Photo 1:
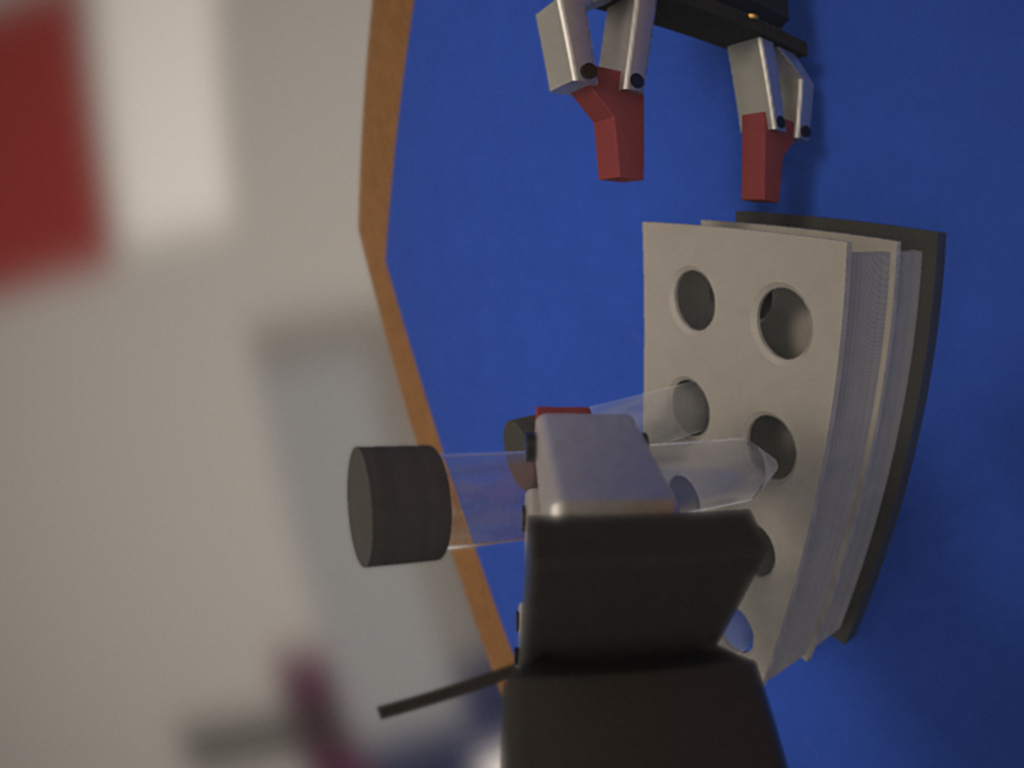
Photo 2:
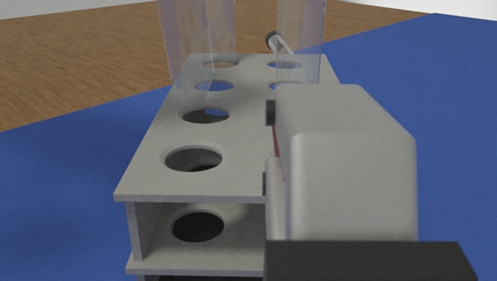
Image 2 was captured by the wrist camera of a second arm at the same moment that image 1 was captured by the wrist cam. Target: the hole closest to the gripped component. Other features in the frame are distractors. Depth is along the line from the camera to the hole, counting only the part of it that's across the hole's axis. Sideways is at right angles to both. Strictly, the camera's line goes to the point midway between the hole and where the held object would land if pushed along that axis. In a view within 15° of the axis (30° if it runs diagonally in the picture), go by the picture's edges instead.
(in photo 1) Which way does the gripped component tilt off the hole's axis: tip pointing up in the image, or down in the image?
down

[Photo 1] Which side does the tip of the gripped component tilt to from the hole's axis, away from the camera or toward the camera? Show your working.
If it were straight, the gripped component would be seen about 45° from end-on
It's seen about 35° from end-on
Its rear end leans 45 - 35 = 10° toward the camera, so its tip points away from the camera
=> away

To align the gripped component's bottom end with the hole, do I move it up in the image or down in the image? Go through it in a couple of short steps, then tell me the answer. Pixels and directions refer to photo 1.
Tip at (771, 465), hole at (767, 449)
Gap along the axis ≈ 1.6 mm
Pushed straight in, it lands at (775, 464)
Its miss has a component of 16.9 px down in the image
Scale that way ≈ 3.17 px/mm
Offset = 16.9 / 3.17 = 5.3 mm
=> up

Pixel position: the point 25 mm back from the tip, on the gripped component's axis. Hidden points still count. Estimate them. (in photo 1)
(722, 472)

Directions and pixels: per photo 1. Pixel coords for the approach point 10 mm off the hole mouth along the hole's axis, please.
(746, 457)

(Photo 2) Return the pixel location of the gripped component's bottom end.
(197, 106)

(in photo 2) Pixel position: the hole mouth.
(205, 112)

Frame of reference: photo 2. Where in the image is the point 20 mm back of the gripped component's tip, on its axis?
(191, 67)

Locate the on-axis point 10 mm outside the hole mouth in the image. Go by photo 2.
(204, 91)

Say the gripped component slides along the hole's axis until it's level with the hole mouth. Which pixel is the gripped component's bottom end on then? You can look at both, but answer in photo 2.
(197, 109)
